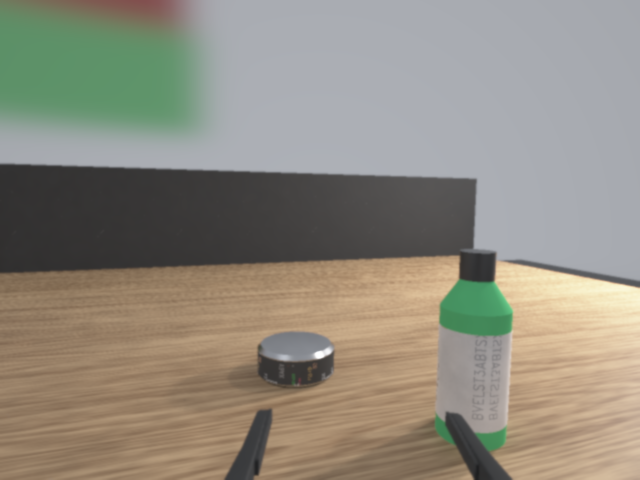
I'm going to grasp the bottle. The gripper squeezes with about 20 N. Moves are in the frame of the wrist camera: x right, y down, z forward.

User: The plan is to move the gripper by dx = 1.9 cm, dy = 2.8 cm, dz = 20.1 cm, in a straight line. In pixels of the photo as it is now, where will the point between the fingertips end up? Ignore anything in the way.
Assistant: (358, 341)

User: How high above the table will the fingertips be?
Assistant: 8.3 cm

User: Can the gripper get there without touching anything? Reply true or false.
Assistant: true
